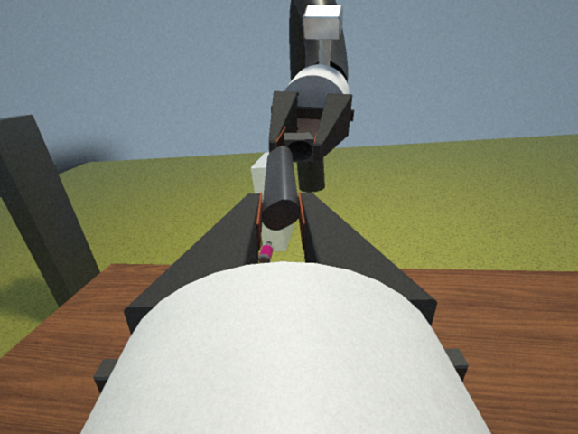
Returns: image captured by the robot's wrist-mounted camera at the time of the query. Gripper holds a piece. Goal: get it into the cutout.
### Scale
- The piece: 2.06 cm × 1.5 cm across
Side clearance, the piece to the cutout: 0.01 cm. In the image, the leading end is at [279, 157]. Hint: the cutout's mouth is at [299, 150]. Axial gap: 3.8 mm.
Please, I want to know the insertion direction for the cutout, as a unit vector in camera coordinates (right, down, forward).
[-0.02, -0.37, 0.93]
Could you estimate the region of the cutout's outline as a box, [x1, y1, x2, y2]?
[286, 141, 312, 160]
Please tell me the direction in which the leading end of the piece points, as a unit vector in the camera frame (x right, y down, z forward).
[-0.03, -0.46, 0.89]
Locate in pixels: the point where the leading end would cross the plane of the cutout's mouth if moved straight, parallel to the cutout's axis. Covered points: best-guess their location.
[279, 156]
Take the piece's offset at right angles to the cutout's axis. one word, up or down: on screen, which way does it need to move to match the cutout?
up
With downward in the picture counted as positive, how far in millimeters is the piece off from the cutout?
+4.3 mm
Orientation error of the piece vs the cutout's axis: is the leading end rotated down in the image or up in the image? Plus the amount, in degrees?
up, 6 degrees
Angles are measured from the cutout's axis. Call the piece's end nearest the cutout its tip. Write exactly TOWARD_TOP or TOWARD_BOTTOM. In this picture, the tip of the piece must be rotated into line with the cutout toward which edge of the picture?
TOWARD_BOTTOM
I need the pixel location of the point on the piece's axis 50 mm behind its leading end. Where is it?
[279, 179]
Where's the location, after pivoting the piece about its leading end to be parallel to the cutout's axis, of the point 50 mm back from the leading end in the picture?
[279, 171]
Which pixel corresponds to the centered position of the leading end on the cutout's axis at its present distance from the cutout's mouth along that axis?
[299, 151]
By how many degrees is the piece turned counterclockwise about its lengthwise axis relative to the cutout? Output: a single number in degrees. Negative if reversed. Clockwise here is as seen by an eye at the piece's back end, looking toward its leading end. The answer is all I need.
31
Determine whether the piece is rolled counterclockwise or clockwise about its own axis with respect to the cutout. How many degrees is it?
counterclockwise, 31 degrees
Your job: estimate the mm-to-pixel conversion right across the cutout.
1.2
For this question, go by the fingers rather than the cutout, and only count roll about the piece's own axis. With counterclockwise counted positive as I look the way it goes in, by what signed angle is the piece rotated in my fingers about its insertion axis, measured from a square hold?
31°
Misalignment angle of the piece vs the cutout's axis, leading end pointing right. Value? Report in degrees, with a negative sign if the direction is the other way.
-1
